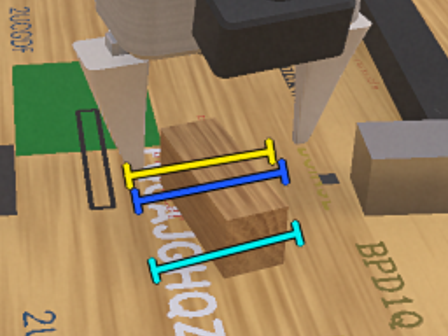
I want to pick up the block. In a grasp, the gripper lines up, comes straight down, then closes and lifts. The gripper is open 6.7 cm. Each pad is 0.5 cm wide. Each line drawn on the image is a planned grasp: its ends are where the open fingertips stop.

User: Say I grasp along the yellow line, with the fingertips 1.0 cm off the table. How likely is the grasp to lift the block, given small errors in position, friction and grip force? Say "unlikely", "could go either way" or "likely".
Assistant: likely
